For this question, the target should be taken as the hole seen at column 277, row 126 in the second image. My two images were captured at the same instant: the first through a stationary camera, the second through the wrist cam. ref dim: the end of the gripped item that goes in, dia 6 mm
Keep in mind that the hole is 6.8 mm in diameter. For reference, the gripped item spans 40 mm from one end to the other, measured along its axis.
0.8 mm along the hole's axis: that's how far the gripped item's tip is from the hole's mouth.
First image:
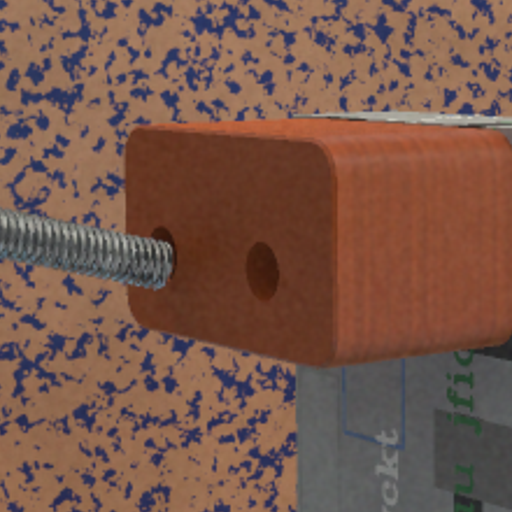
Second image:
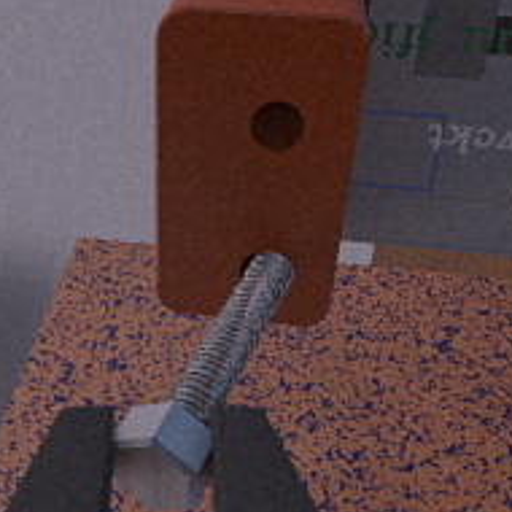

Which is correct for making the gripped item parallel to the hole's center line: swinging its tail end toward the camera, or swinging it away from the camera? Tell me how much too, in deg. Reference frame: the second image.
0 degrees
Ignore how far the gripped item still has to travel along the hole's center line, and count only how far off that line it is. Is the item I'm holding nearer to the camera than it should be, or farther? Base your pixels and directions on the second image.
It's farther than it should be.
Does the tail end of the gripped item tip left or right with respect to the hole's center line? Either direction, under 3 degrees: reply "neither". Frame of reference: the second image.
Left
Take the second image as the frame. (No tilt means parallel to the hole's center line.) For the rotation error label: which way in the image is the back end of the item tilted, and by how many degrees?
Left, 15°
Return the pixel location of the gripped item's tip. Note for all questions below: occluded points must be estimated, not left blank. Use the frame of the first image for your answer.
x=162, y=265
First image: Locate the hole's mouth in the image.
x=262, y=271
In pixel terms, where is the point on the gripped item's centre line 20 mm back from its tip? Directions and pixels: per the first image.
x=12, y=235
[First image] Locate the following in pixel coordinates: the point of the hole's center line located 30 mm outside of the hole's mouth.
x=16, y=295
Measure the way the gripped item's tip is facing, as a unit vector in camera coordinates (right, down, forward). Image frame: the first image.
[0.75, 0.18, 0.64]
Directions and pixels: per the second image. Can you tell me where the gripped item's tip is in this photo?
x=272, y=268
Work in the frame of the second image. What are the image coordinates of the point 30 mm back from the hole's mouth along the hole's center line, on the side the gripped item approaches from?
x=262, y=261
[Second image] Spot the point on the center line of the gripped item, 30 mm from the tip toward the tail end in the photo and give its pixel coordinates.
x=188, y=413
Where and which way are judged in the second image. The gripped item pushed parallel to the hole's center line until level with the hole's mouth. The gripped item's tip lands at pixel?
x=273, y=265
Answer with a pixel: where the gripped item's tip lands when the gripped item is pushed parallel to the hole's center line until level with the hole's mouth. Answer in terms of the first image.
x=168, y=265
